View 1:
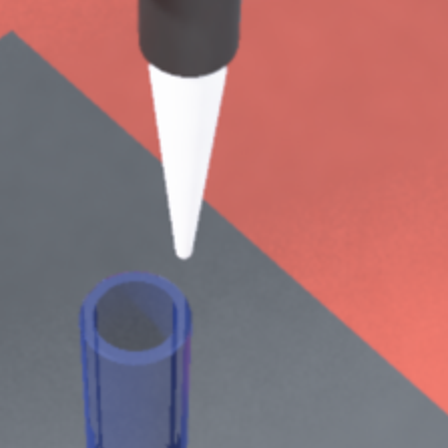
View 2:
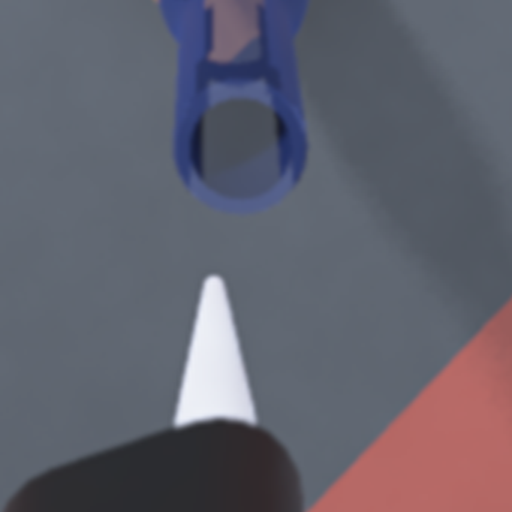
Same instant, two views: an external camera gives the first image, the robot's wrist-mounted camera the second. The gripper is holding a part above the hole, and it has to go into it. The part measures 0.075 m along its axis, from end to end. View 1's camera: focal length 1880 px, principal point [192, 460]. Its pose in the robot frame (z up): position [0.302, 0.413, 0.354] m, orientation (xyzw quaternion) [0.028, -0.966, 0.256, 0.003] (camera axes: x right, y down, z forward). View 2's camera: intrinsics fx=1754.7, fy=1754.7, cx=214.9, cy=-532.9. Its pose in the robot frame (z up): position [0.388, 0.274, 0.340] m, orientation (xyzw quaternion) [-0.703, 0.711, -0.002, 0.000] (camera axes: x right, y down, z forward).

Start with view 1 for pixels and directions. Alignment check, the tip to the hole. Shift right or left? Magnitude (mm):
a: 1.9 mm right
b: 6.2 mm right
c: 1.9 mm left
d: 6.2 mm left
d
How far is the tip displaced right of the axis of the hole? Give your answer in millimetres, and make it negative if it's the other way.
+6.2
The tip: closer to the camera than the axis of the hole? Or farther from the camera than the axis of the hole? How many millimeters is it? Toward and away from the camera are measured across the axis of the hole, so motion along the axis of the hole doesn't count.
closer, 3.4 mm
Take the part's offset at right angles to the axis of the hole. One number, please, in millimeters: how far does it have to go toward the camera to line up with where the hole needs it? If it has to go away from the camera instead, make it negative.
-3.4 mm
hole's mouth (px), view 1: [135, 316]
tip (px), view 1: [184, 252]
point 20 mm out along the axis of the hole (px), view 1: [134, 226]
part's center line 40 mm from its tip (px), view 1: [189, 28]
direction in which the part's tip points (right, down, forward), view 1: [-0.02, 0.50, 0.87]
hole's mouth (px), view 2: [240, 148]
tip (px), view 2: [214, 285]
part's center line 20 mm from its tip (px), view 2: [215, 388]
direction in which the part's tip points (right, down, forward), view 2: [-0.01, 0.01, 1.00]
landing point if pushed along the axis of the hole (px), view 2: [213, 205]
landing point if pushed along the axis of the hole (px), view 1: [181, 337]
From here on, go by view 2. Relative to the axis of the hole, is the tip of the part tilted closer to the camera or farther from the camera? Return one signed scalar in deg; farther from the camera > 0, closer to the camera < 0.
0
